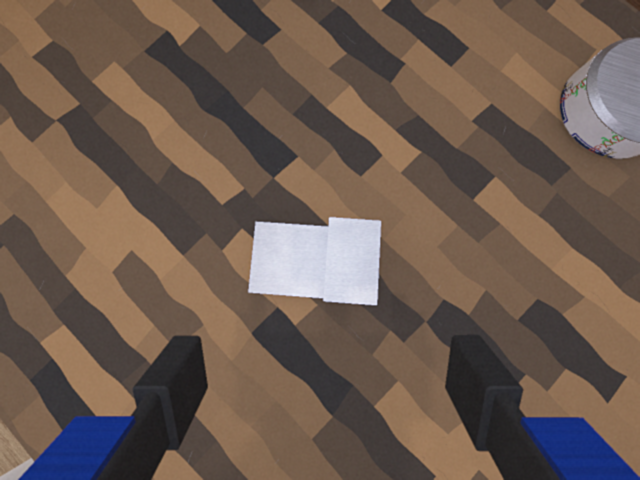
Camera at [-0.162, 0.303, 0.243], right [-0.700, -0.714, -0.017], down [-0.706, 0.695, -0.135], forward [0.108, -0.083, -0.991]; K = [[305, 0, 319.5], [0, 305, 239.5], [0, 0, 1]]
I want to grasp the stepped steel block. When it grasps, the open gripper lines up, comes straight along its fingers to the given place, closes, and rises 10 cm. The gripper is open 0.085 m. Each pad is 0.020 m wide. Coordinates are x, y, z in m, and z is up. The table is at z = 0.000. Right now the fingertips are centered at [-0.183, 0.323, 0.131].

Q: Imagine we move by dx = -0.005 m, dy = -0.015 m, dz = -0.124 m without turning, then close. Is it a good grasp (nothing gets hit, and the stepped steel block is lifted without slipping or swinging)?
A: No.

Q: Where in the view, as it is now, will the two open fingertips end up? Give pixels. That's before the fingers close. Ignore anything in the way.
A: [287, 310] and [400, 310]

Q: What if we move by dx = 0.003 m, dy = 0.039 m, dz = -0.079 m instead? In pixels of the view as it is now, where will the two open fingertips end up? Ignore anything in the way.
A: [205, 372] and [347, 371]

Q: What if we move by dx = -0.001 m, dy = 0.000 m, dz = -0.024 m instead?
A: [228, 349] and [426, 349]

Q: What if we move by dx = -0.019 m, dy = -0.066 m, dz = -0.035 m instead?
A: [363, 272] and [543, 271]

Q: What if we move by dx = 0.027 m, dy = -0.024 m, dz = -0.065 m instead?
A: [248, 268] and [396, 267]

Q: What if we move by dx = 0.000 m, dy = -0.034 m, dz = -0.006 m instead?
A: [277, 294] and [501, 293]

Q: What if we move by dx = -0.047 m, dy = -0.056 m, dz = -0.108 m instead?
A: [368, 313] and [490, 313]
